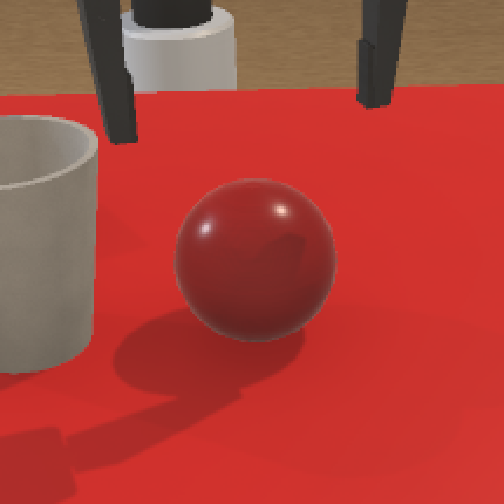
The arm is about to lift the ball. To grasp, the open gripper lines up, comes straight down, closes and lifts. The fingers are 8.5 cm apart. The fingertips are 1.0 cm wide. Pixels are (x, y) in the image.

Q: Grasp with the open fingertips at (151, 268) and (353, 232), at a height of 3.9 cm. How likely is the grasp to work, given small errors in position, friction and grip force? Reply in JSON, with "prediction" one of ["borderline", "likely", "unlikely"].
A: {"prediction": "likely"}
